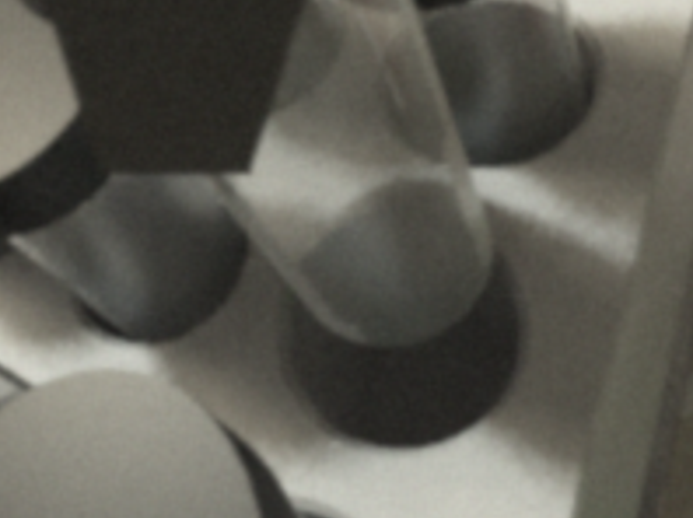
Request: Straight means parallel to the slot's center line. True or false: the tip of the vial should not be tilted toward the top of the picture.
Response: True
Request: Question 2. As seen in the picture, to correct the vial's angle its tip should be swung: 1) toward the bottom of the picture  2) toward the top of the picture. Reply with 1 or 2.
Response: 1
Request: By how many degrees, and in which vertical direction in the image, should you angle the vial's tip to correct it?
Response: 2° down
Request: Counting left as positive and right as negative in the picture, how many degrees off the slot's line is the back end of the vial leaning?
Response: -2°
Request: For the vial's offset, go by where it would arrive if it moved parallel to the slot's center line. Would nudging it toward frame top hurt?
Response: Yes
